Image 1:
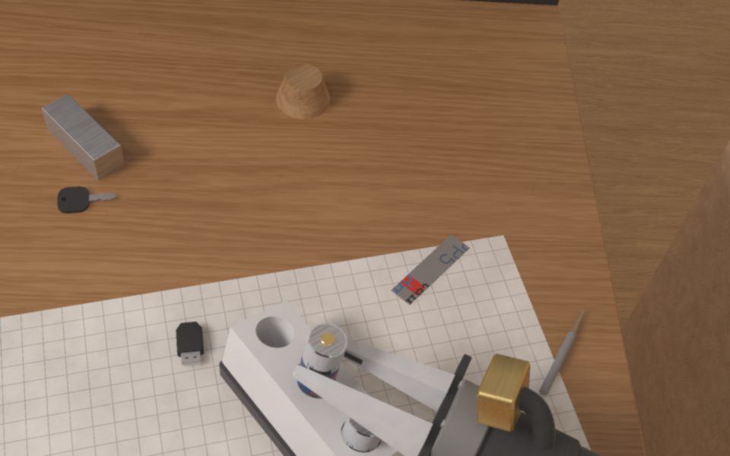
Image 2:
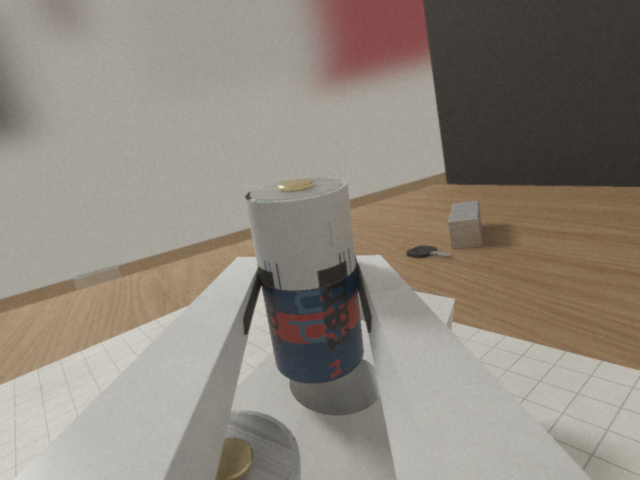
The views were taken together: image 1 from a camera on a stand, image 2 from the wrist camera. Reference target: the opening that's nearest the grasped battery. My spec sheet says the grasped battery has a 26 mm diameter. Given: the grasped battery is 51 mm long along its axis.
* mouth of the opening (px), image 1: (316, 381)
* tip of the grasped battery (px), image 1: (315, 378)
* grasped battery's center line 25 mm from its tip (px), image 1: (321, 359)
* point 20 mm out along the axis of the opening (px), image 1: (322, 364)
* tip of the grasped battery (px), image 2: (319, 354)
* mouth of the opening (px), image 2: (335, 380)
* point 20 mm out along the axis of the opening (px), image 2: (336, 322)
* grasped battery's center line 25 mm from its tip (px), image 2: (308, 277)
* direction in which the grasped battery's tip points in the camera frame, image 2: [0.12, 0.94, 0.33]
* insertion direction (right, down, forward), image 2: [0.01, 0.94, 0.33]
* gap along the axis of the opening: 0.009 m
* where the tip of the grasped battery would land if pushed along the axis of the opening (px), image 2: (319, 379)
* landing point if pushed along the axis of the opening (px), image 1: (312, 385)
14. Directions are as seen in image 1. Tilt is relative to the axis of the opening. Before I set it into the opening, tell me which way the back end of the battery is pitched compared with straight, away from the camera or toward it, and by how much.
Toward the camera by 6°
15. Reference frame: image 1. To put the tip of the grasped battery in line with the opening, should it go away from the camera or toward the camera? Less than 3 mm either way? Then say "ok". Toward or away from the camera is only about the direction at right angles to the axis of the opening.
away
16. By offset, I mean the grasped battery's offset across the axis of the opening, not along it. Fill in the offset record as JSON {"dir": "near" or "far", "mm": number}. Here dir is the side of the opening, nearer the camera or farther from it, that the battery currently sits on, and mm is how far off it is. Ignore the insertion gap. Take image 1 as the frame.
{"dir": "near", "mm": 5}
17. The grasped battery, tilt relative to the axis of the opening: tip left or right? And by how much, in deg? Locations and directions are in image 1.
1° right
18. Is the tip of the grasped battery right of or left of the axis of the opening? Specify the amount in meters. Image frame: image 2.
0.005 m left
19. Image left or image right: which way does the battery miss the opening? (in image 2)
Image left
